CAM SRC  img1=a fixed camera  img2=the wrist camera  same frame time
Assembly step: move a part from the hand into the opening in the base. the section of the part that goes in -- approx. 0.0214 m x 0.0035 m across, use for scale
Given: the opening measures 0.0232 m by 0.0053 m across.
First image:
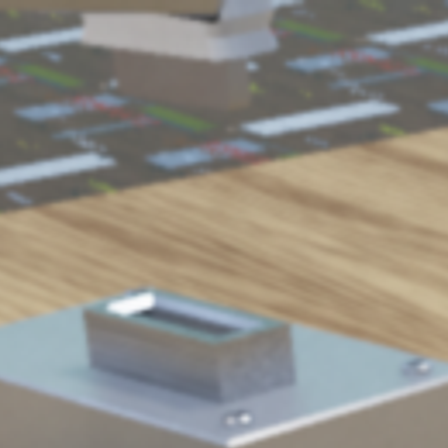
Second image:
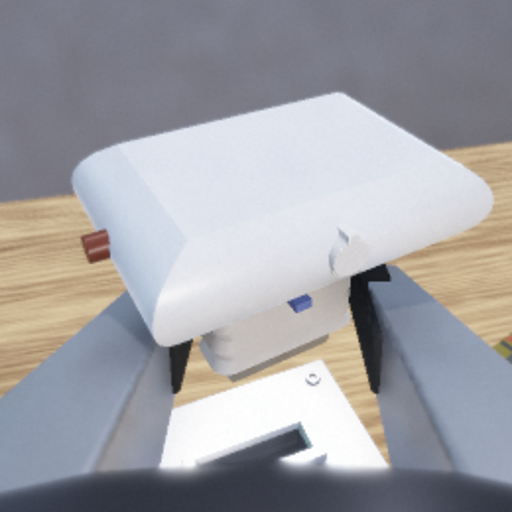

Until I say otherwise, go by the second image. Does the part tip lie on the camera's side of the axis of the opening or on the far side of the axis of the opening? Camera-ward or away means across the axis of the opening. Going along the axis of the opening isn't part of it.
far side
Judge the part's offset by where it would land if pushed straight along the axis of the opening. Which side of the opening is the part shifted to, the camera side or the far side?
The far side, 2.3 mm.
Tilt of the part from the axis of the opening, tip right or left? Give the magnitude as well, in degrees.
0°
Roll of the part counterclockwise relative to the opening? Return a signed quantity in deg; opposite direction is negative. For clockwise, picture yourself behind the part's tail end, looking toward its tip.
6
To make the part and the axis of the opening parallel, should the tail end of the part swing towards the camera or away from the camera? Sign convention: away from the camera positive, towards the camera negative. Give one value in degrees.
-1
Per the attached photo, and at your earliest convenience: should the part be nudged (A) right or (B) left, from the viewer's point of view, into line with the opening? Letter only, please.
B
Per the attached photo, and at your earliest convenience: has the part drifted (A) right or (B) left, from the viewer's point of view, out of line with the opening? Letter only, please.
A
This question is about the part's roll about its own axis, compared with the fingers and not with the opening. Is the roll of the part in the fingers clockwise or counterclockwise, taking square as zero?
counterclockwise
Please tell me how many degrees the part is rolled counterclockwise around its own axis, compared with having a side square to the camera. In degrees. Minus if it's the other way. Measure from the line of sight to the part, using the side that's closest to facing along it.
30
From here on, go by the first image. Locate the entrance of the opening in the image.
[184, 315]
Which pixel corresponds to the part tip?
[184, 100]
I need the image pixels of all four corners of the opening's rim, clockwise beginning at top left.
[116, 306], [150, 297], [254, 324], [220, 333]
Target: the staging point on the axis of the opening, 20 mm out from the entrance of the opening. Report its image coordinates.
[165, 162]
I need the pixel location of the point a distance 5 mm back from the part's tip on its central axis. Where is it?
[179, 60]
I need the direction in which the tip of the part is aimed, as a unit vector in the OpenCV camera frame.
[0.04, 0.92, 0.38]
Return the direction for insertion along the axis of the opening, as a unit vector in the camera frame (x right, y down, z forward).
[0.05, 0.92, 0.39]
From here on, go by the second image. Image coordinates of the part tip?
[276, 356]
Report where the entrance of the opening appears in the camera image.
[254, 453]
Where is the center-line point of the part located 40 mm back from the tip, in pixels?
[277, 176]
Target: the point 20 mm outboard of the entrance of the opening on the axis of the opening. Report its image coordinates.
[253, 394]
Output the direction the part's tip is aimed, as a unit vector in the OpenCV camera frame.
[0.00, 0.82, 0.57]
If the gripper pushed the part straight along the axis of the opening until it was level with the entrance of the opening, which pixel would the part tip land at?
[275, 443]
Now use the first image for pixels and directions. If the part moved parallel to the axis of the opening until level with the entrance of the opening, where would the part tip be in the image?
[210, 320]
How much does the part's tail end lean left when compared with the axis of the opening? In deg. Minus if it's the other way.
-1
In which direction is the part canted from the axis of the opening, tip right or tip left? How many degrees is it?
left, 1°
